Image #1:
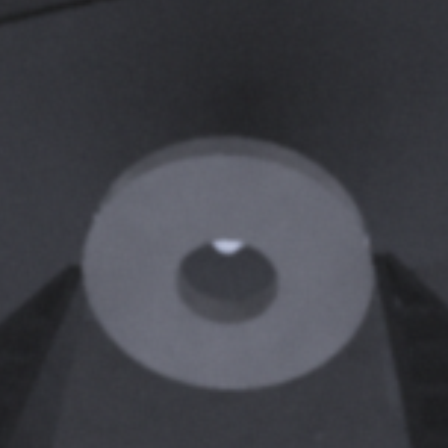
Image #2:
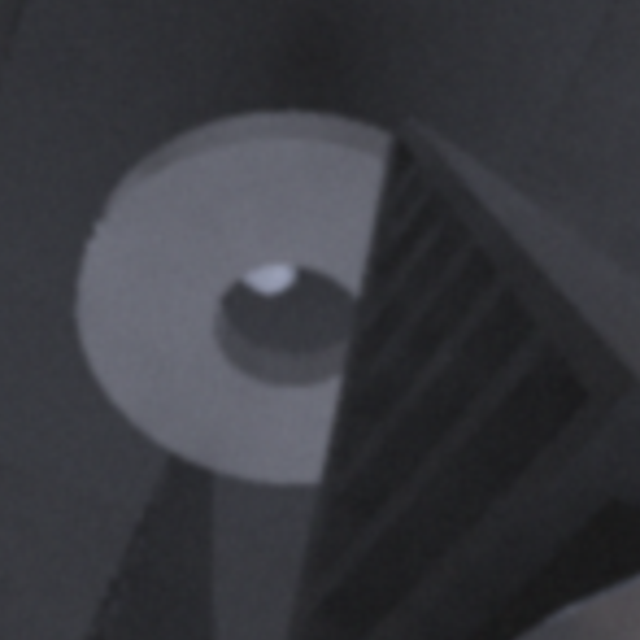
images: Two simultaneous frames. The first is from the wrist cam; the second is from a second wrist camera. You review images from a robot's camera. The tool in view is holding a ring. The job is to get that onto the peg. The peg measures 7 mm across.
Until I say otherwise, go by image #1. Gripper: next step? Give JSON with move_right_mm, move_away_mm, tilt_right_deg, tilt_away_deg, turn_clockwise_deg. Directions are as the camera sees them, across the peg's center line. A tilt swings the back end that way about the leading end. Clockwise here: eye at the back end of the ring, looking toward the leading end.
{"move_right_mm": -0.6, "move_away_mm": -3.6, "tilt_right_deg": 0, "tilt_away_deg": 0, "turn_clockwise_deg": 0}
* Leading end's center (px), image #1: x=228, y=261
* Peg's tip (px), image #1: x=227, y=240
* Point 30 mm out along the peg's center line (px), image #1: x=217, y=342
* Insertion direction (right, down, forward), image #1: [0.02, -0.35, 0.94]
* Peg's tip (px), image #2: x=267, y=276
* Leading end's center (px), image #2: x=292, y=295
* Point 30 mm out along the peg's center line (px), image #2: x=249, y=428
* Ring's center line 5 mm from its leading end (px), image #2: x=290, y=318
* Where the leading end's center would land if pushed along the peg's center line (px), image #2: x=293, y=288
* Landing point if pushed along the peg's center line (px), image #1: x=229, y=256
